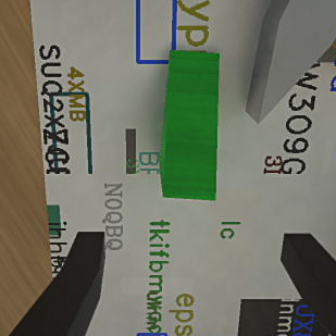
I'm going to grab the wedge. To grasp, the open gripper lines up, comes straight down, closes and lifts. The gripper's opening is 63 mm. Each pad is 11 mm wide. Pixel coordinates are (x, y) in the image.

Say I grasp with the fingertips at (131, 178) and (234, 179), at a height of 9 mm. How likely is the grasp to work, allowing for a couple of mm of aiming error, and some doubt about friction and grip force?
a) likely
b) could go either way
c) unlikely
b
